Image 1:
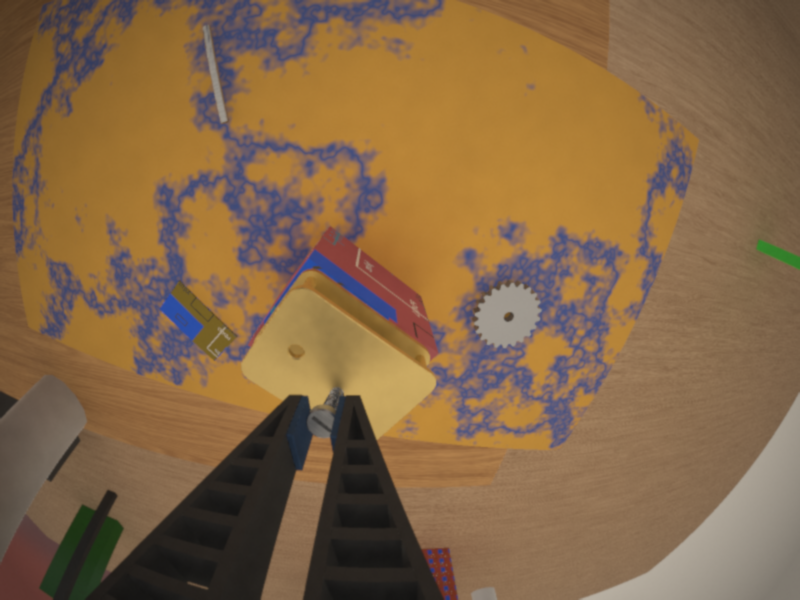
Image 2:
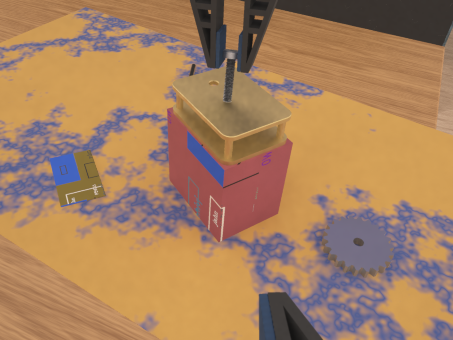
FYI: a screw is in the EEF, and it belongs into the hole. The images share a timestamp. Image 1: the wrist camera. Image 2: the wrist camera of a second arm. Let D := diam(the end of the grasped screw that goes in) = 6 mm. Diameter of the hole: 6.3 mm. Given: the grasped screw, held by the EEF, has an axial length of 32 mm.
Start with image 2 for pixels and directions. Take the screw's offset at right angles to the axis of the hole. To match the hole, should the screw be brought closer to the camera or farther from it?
Farther
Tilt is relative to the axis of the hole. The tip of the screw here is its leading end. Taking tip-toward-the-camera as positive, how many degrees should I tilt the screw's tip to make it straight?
-20 degrees
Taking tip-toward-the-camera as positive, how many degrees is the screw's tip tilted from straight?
20 degrees
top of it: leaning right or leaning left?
right
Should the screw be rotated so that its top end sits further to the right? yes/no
no
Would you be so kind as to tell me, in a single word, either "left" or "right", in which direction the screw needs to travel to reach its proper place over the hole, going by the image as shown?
left
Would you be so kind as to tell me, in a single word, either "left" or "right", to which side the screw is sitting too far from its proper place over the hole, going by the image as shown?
right
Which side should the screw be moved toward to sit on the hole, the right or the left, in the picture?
left
